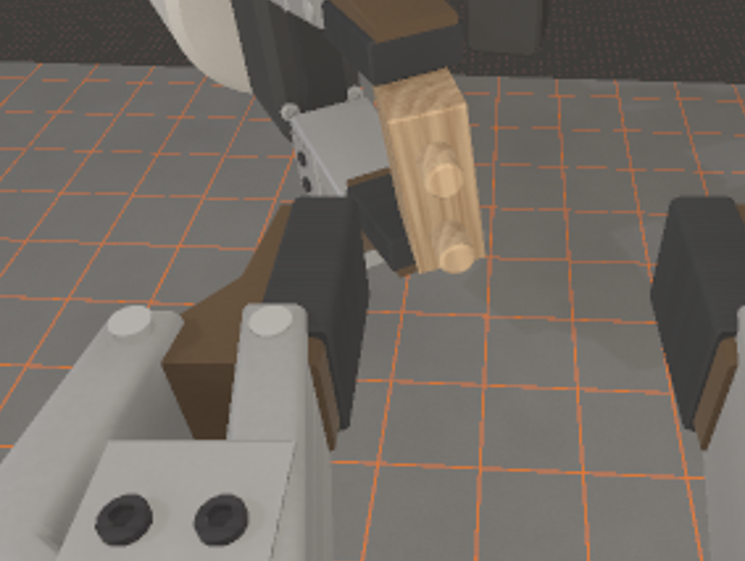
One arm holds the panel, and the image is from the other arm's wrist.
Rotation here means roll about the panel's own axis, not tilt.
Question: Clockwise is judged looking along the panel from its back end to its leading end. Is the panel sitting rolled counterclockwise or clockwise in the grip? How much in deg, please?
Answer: 6° clockwise
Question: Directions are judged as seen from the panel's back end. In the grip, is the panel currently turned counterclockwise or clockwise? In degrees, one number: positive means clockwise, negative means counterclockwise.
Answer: 6
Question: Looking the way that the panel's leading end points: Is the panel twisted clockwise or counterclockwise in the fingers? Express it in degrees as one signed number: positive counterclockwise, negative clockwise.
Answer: -6
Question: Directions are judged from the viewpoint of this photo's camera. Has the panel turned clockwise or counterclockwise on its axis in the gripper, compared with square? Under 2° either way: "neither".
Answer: Counterclockwise
